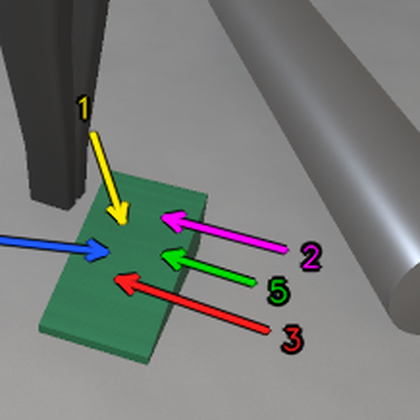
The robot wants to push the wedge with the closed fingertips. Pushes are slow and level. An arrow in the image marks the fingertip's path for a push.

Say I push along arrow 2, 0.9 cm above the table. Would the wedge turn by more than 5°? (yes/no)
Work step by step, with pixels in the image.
The push goes from [284, 250] to [165, 217].
In the image, it goes mostly left.
The center of mass is at [133, 255].
The push's line passes above the center of mass.
Pushing left, above the center of mass, turns it counterclockwise.
Answer: yes
